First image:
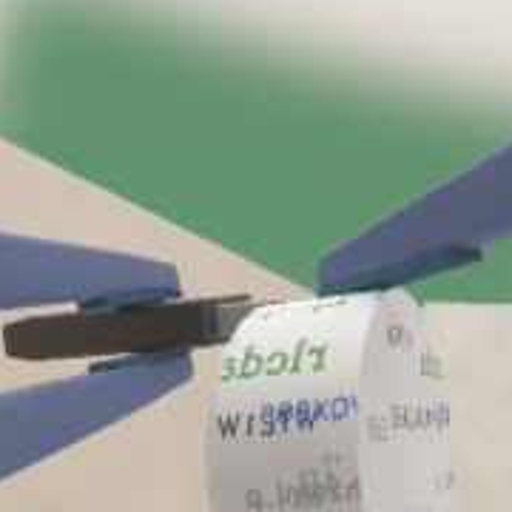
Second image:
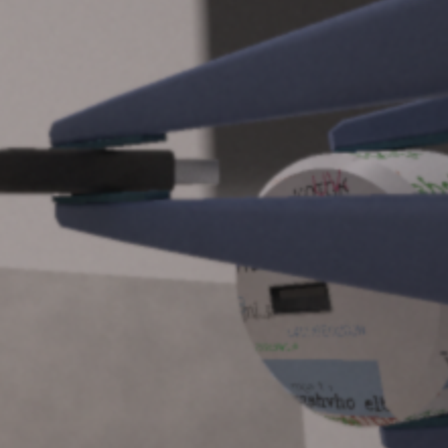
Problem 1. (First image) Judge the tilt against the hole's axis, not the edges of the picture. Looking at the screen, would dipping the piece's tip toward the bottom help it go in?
No
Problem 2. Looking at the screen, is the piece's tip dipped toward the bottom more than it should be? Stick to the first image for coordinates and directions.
Yes
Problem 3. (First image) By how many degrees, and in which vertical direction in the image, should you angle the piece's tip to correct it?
2° up
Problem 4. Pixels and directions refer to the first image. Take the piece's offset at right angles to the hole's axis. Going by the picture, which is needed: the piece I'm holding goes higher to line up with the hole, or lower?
lower
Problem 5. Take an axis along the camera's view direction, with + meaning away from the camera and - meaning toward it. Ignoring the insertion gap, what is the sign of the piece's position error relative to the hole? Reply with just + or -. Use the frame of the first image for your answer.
+
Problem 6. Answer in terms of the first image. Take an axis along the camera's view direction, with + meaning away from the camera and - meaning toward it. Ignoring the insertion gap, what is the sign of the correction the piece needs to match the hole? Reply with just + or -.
-
